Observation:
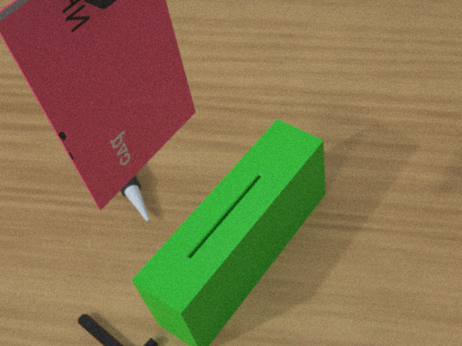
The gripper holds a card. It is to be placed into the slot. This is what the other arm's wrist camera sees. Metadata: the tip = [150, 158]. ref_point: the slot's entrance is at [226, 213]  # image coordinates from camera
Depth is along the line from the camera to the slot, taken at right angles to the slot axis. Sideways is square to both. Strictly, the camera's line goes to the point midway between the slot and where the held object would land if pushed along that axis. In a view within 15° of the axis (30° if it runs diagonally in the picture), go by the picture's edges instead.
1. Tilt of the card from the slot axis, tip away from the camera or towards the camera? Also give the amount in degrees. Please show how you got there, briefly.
Tip at [150, 158]
50 mm back along its center line: [111, 60]
If it were straight, that would be at [109, 58]
The difference has a component of 2.0 px towards the camera
At about 2.07 px/mm, that's 2.0 / 2.07 = 1.0 mm
Its back end leans asin(1.0 / 50) = 1° that way, so its tip points away from the camera
So: 1° away

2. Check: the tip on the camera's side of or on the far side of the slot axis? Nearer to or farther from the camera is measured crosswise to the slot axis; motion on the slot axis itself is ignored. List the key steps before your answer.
Tip at [150, 158], slot at [226, 213]
Gap along the axis ≈ 65.0 mm
Pushed straight in, it lands at [186, 245]
Its miss has a component of 16.3 px towards the camera
Scale that way ≈ 1.77 px/mm
Offset = 16.3 / 1.77 = 9.2 mm
So: camera's side

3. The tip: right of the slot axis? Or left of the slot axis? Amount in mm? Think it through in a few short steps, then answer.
Tip at [150, 158], slot at [226, 213]
Gap along the axis ≈ 65.0 mm
Pushed straight in, it lands at [186, 245]
Its miss has a component of 48.3 px left
Scale that way ≈ 2.17 px/mm
Offset = 48.3 / 2.17 = 22.3 mm
So: 22.3 mm left

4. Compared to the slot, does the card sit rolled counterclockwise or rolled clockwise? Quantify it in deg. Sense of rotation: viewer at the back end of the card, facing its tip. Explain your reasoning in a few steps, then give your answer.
Across its tip, its midline runs from [102, 207] to [192, 114]
Matched to the slot, that would run from [101, 206] to [194, 115]
So it's rolled about 2° counterclockwise
So: 2° counterclockwise
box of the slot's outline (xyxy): [189, 175, 260, 256]
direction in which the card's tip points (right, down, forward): [0.04, 0.61, 0.79]
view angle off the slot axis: 35°
